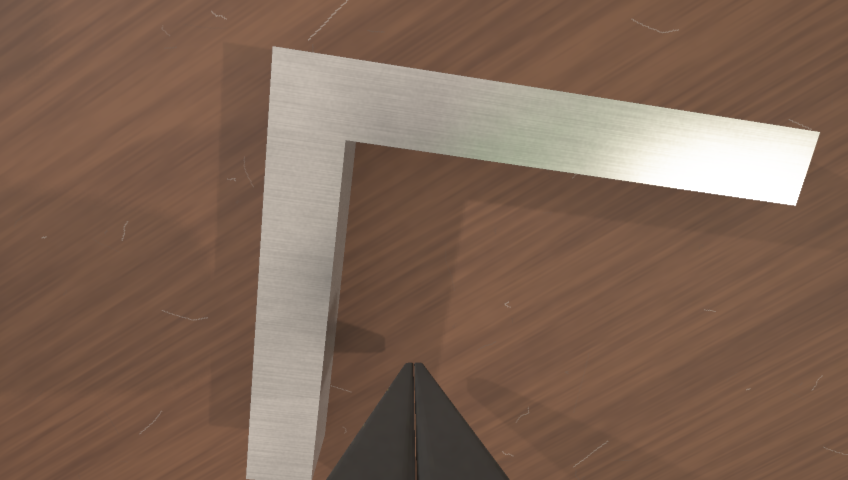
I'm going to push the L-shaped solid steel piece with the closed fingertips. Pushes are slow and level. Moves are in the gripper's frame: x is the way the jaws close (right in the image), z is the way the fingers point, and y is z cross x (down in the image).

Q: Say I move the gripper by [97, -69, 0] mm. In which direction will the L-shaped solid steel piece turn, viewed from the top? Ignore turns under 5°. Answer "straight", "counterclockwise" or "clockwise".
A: counterclockwise
